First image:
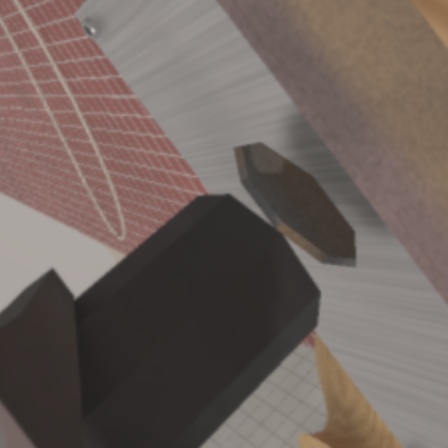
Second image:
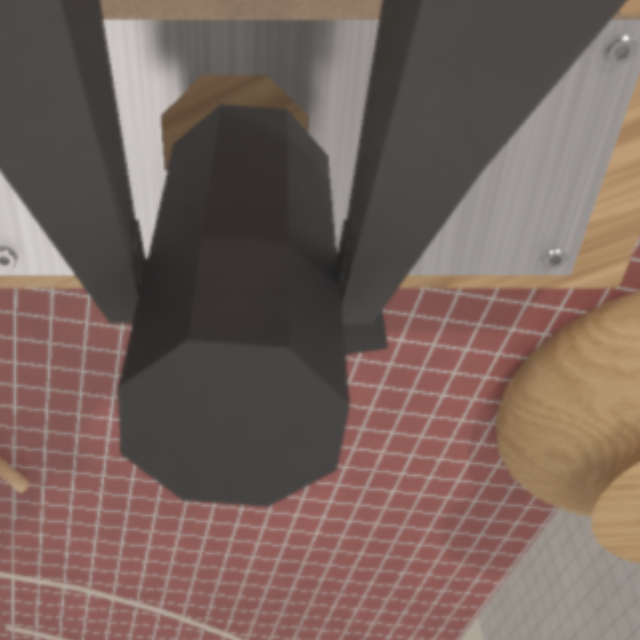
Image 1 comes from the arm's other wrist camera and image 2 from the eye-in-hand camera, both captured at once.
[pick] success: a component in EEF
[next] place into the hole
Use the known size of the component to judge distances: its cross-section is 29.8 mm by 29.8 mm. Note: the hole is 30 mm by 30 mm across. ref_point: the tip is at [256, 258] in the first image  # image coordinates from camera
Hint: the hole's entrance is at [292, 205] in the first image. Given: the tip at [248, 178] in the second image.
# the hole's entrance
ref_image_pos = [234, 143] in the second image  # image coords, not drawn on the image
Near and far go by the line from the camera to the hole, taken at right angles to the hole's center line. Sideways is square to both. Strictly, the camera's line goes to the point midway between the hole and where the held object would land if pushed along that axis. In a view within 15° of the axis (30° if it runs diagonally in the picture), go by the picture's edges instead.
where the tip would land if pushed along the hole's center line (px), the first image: [299, 216]
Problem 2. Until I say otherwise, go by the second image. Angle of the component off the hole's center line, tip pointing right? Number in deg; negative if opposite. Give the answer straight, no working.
2
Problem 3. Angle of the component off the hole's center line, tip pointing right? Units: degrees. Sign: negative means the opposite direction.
2
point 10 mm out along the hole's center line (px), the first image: [257, 238]
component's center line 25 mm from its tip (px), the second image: [243, 248]
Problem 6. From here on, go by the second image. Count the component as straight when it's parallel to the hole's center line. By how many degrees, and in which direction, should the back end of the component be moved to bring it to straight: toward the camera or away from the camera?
4°, away from the camera
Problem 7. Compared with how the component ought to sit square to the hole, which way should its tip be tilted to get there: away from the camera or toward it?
Toward it
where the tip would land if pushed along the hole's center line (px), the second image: [248, 145]
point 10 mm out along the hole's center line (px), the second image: [234, 169]
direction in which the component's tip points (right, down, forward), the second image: [0.04, -0.63, 0.78]
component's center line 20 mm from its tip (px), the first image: [181, 327]
